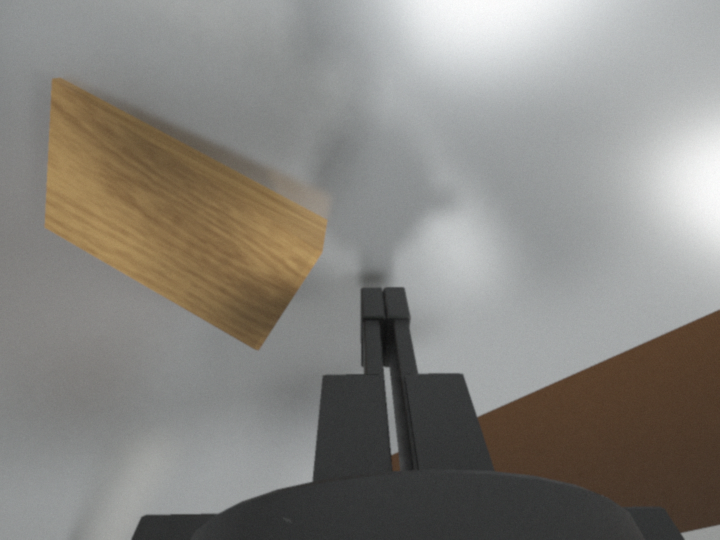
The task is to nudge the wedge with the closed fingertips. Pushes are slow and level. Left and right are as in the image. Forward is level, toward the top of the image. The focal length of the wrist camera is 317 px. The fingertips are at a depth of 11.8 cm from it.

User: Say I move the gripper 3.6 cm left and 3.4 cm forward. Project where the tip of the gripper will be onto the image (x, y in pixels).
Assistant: [269, 232]

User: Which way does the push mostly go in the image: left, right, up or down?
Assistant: left

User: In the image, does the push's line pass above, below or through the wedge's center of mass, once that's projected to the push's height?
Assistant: Above it

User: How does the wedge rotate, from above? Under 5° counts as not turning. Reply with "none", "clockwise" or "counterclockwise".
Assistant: counterclockwise

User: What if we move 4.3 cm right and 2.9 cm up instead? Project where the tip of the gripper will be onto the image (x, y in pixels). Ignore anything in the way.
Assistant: [530, 379]
